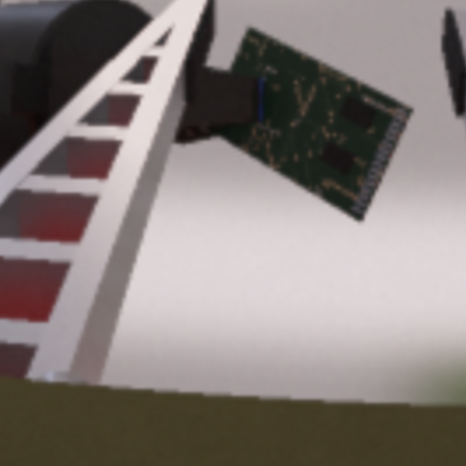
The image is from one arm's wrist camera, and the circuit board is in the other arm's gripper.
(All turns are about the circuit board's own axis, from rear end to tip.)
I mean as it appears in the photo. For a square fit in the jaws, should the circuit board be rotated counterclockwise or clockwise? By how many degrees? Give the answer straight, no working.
7° counterclockwise

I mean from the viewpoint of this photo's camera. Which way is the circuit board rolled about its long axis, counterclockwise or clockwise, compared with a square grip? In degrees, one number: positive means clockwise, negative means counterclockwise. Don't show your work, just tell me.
7
